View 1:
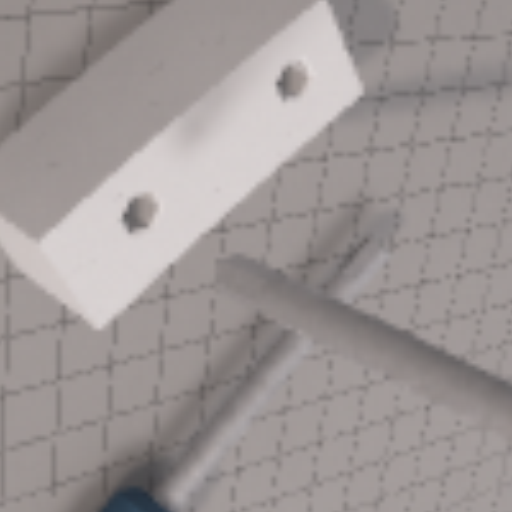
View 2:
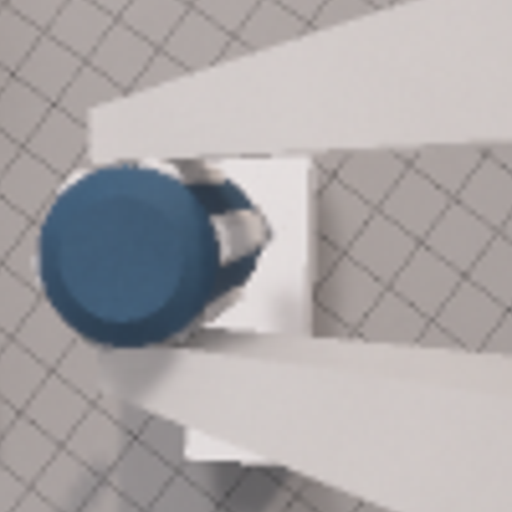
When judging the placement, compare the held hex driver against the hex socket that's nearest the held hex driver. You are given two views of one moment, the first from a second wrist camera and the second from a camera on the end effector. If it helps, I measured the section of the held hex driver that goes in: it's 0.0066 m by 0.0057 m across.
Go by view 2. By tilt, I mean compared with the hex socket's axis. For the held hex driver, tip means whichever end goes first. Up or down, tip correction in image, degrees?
Down 6°
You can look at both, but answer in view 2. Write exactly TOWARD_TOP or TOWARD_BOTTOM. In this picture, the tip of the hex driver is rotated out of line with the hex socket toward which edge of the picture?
TOWARD_TOP
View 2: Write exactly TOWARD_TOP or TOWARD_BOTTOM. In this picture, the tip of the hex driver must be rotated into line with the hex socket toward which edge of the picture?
TOWARD_BOTTOM
